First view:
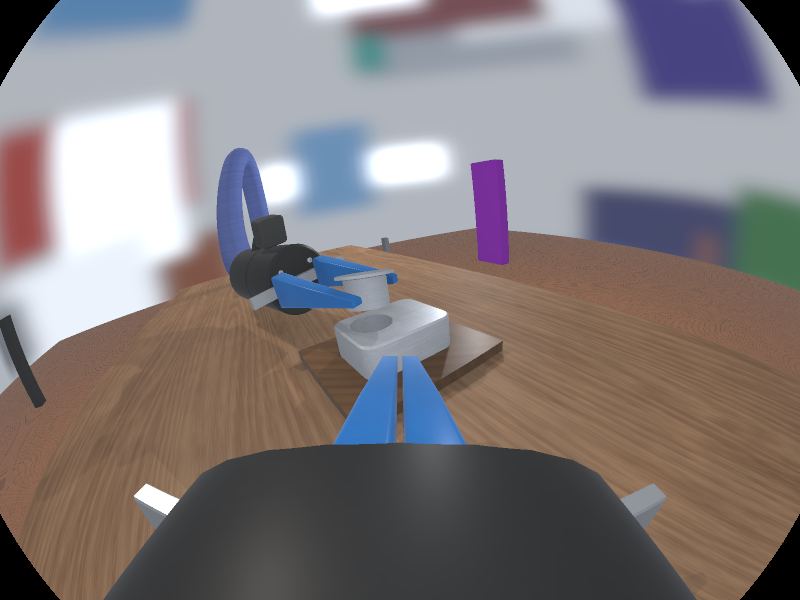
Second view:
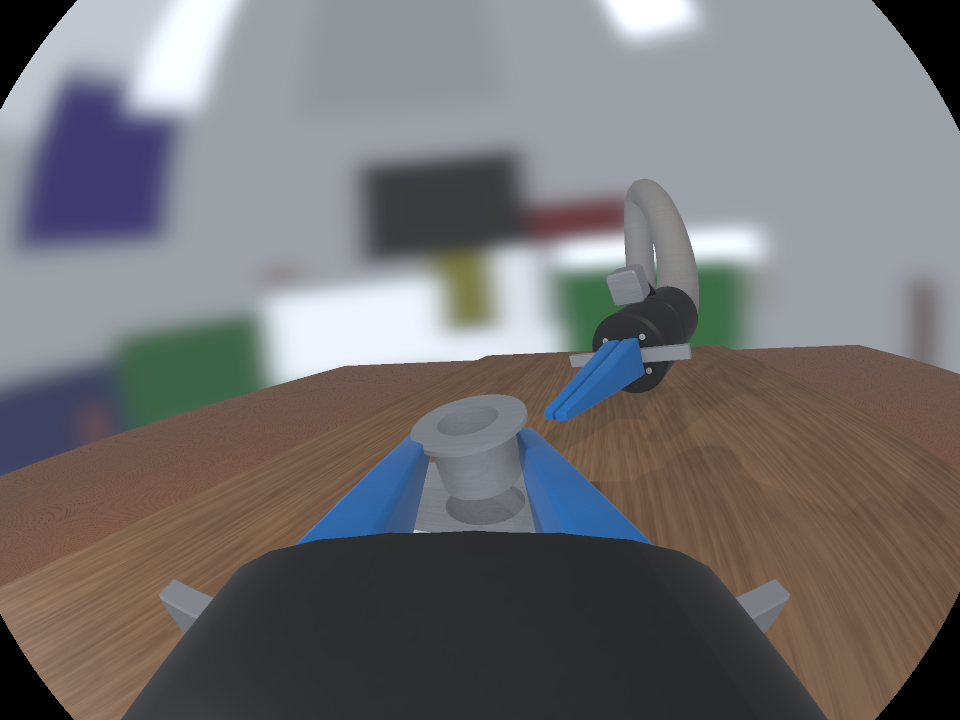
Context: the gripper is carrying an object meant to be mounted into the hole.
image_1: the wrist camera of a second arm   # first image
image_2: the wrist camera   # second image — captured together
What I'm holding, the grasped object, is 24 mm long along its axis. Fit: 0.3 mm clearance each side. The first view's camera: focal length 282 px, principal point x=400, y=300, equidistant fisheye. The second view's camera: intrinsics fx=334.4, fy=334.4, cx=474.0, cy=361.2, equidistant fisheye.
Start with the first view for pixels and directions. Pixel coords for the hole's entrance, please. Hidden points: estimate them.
x=371, y=323
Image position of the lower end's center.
x=368, y=306
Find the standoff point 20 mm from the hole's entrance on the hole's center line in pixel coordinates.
x=366, y=297
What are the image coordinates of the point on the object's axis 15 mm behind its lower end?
x=365, y=285
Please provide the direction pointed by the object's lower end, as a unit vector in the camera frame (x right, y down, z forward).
[0.13, 0.98, 0.16]
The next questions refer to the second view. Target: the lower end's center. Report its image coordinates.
x=482, y=473
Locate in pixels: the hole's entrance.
x=485, y=501
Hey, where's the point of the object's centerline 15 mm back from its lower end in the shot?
x=473, y=441
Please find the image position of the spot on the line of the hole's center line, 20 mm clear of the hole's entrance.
x=480, y=458
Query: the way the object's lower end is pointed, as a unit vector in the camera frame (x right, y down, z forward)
[0.23, 0.94, 0.27]
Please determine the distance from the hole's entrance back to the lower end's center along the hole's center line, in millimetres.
13
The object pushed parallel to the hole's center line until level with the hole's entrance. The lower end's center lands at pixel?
x=485, y=501
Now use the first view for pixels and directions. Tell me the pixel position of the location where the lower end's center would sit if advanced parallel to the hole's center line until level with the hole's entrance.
x=371, y=322
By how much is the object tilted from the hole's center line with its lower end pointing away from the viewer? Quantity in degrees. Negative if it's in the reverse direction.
-10
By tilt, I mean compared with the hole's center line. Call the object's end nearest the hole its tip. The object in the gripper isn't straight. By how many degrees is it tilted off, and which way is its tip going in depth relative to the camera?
10°, tip toward the camera
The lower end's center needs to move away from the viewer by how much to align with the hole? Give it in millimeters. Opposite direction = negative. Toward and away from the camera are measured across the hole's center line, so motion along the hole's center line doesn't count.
0
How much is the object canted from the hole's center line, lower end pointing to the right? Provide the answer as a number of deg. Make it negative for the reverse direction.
-1
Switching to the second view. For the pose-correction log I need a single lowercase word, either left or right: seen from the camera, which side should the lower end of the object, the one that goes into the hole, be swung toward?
left
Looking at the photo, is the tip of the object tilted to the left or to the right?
To the right.
